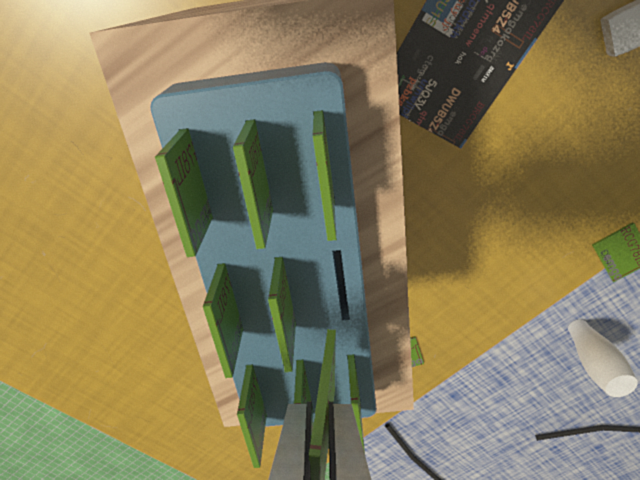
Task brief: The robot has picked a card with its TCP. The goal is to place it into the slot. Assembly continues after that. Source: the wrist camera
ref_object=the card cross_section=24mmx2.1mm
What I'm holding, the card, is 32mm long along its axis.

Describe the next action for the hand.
Tilt the card's back end 7 deg right and 7 deg closer to the camera, pivoting on its leading end. Turn it 8 deg counterclockwise, as seen from its back end. Shift the card 3.7 mm right and 9.1 mm closer to the camera. Then guide it straight in.
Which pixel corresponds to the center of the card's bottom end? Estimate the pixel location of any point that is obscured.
(331, 361)
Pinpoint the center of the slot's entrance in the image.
(341, 286)
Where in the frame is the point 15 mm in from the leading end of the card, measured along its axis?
(324, 412)
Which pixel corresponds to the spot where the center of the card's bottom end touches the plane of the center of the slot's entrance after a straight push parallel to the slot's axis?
(329, 312)
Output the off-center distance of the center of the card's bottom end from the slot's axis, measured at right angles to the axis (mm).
9.8
